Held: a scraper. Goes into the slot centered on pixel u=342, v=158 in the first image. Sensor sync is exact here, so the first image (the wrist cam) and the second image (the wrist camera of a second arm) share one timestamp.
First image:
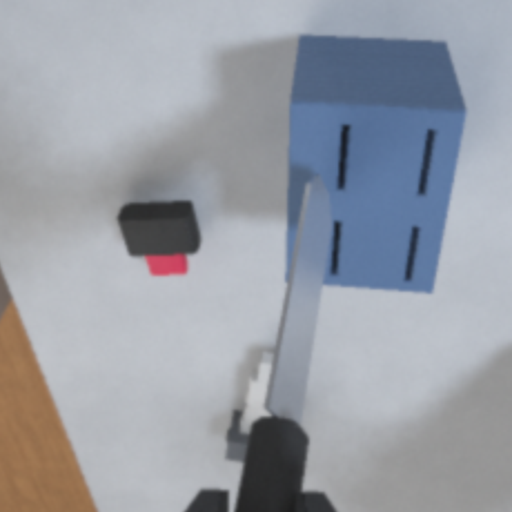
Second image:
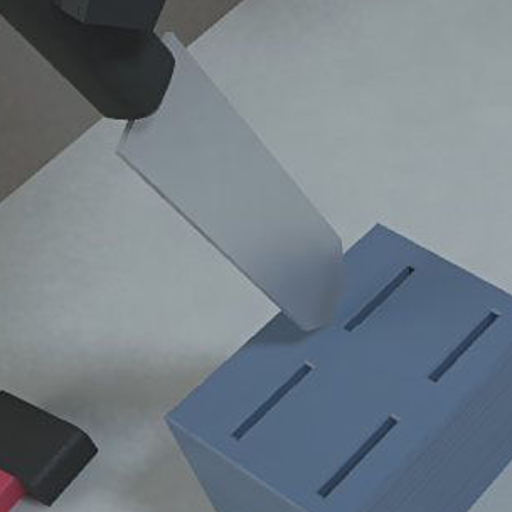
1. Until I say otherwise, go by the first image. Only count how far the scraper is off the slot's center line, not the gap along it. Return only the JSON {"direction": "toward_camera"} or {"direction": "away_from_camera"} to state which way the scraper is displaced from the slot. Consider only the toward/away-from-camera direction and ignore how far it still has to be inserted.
{"direction": "away_from_camera"}
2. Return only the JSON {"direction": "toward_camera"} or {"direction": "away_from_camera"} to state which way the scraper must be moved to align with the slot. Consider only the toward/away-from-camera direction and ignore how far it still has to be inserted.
{"direction": "toward_camera"}
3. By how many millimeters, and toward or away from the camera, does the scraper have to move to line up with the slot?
8.6 mm toward the camera.
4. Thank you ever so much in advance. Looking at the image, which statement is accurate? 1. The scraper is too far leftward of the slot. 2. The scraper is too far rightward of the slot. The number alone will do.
1
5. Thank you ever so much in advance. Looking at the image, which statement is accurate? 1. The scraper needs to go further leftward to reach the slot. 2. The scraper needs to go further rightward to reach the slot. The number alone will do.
2
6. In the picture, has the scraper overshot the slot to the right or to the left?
It has overshot to the left.
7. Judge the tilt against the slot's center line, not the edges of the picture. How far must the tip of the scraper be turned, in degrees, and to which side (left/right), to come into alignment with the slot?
6 degrees, left
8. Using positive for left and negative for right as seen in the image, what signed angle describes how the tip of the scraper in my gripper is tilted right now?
-6°
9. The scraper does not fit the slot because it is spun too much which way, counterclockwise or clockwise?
counterclockwise
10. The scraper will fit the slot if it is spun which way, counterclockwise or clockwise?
clockwise
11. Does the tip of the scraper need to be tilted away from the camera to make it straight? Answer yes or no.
yes
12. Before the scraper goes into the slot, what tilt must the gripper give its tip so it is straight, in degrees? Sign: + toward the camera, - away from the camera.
-20°
